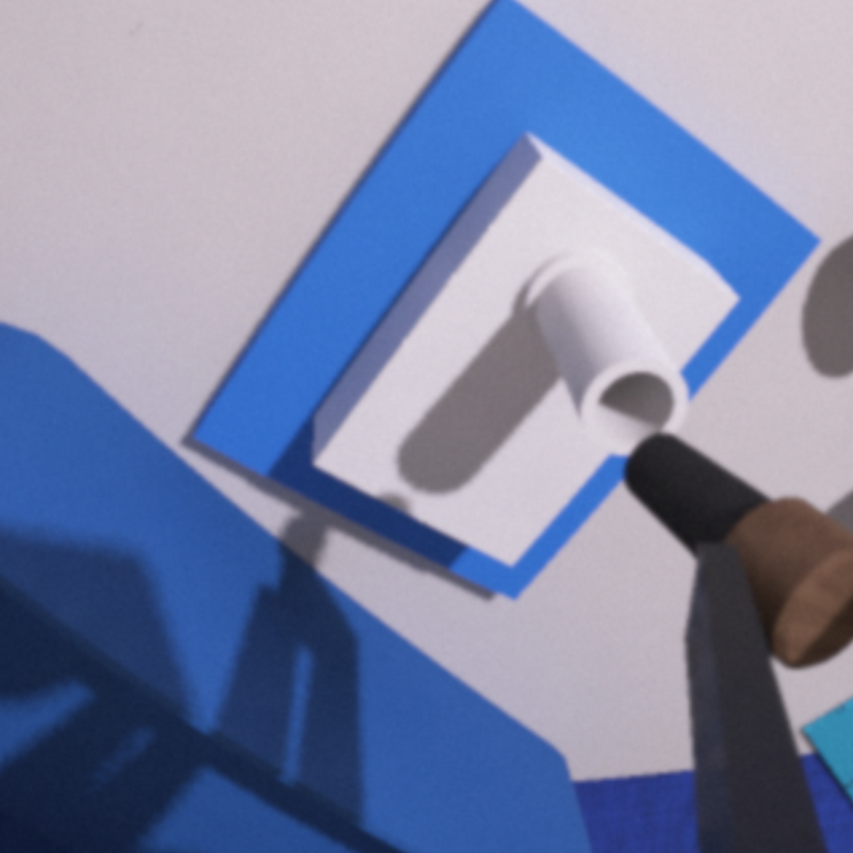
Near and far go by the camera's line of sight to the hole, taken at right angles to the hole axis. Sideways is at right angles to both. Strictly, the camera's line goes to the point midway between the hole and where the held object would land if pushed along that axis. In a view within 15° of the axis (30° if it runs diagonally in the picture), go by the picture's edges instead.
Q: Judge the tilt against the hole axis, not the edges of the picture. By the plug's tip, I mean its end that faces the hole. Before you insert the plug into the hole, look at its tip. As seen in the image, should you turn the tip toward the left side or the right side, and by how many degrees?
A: The right side, 16 degrees
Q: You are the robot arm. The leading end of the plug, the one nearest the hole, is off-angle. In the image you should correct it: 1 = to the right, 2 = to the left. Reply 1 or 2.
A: 1
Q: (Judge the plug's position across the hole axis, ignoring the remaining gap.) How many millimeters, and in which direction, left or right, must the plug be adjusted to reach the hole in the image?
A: 1.5 mm, right
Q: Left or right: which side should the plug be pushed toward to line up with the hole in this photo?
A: right
